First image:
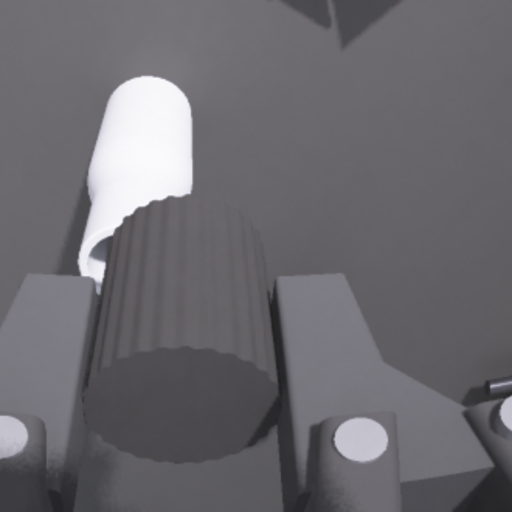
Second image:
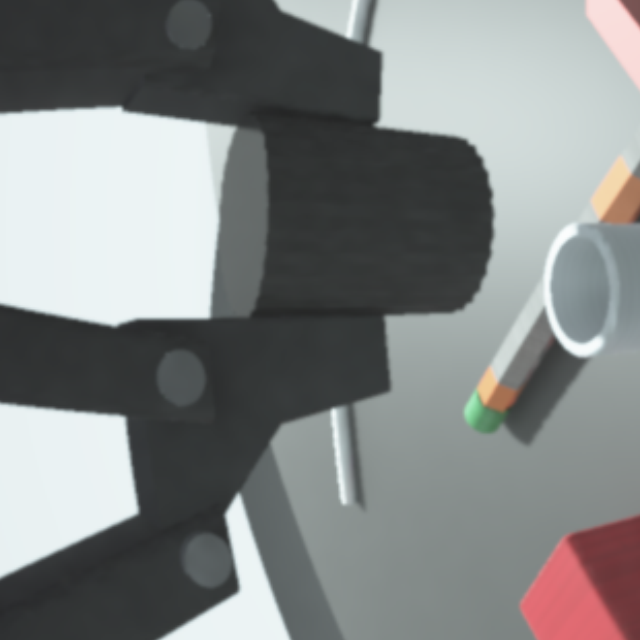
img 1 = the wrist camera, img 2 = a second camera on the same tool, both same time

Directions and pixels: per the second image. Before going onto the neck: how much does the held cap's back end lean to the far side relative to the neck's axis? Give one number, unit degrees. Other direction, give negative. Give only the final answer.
-5

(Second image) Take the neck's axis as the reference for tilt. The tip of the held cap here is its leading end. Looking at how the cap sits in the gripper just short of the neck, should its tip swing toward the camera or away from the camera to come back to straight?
Its tip should swing 5° toward the camera.

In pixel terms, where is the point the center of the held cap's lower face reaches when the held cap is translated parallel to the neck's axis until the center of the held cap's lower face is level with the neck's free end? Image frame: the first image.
(186, 213)

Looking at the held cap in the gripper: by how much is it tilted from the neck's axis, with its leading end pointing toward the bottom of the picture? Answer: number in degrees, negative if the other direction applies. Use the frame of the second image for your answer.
0

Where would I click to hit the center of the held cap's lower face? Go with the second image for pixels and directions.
(449, 224)

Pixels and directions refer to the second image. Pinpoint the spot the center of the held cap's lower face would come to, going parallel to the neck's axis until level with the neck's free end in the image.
(530, 226)

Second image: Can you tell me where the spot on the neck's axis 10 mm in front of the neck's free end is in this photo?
(501, 292)

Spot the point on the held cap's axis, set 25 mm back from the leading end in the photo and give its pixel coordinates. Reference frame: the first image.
(181, 408)

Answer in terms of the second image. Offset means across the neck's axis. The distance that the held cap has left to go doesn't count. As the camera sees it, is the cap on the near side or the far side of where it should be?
the far side

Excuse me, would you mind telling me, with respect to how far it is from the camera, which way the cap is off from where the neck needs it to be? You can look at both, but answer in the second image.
Too far from the camera

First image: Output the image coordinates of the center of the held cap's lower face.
(185, 257)

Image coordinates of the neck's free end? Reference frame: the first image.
(128, 266)

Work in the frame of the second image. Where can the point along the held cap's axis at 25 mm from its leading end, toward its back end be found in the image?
(244, 216)

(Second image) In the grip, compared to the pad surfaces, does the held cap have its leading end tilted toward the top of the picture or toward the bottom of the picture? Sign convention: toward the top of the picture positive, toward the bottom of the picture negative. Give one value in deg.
0

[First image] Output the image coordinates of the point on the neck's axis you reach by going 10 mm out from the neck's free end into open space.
(122, 307)

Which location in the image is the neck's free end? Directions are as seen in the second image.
(578, 289)

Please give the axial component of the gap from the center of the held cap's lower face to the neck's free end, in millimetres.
11 mm

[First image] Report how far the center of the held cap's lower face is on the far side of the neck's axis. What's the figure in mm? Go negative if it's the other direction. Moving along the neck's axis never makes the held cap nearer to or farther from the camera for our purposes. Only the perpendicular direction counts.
-10

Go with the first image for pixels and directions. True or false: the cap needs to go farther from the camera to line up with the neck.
True

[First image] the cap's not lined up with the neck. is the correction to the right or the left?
to the left

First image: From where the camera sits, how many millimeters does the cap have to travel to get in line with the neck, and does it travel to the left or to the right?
8 mm, to the left
